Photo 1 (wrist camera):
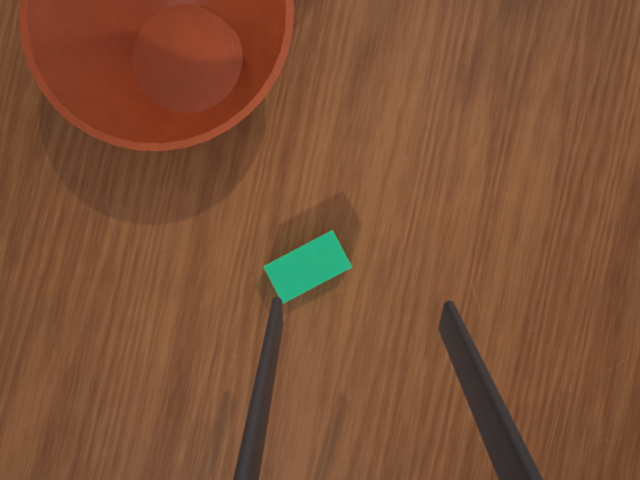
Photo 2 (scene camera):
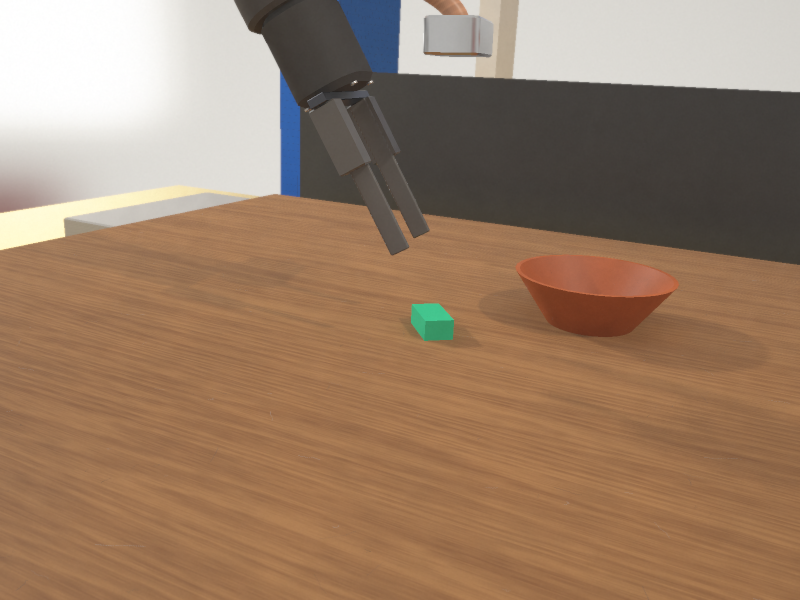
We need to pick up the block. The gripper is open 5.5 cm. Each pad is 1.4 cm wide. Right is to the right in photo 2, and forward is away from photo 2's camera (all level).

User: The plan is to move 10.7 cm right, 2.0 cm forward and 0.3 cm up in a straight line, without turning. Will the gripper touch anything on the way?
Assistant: No
